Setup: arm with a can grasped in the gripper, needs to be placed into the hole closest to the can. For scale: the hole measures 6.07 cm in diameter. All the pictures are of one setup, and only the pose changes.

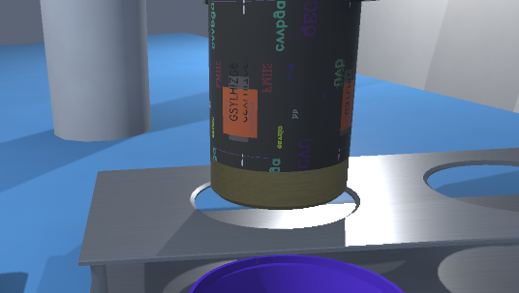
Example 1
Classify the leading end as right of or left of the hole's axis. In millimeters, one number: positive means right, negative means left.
1.4

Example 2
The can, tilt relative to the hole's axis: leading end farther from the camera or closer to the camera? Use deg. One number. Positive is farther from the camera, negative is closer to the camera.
0
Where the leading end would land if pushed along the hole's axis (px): x=276, y=193
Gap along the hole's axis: 2.2 mm

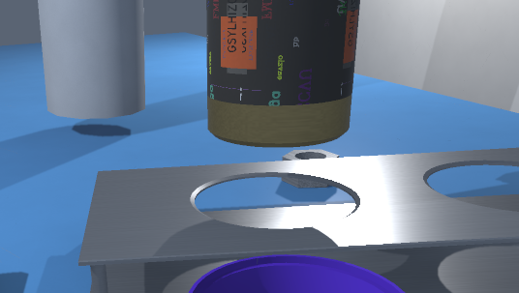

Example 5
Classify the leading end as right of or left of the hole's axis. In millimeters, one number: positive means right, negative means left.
0.5

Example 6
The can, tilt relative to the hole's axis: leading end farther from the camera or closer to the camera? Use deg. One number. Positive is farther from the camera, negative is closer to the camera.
0
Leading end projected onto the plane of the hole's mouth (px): x=274, y=193
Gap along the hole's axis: 24.8 mm

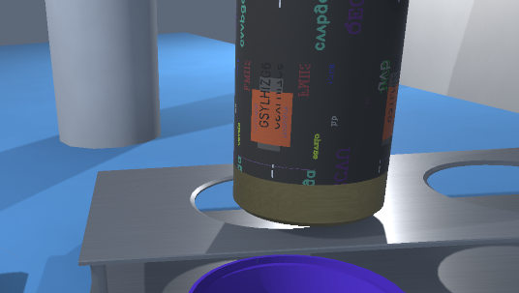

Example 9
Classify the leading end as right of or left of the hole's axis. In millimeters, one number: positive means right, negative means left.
11.9

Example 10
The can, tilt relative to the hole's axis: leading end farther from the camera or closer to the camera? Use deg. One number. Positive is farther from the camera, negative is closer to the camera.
0
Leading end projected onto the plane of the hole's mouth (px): x=305, y=212
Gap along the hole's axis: 4.1 mm

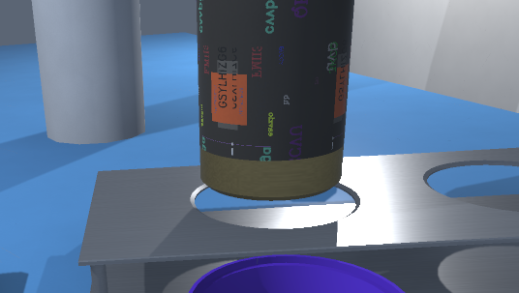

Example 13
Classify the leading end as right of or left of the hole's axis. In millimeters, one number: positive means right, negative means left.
-1.7

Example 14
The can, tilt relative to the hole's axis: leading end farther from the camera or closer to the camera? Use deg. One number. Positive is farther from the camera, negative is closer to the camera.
0
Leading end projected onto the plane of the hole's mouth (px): x=268, y=200
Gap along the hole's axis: 8.2 mm

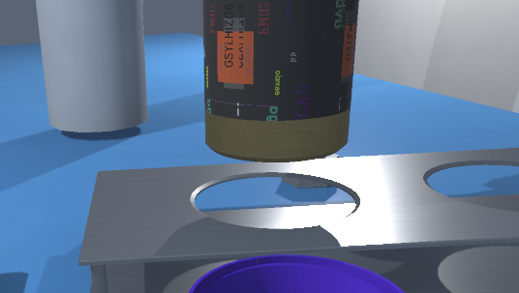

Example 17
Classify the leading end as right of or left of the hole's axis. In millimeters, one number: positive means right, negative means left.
0.0

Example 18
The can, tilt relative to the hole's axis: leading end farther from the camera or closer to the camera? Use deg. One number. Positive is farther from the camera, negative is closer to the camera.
0
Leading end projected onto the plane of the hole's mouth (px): x=273, y=196
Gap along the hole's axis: 20.7 mm
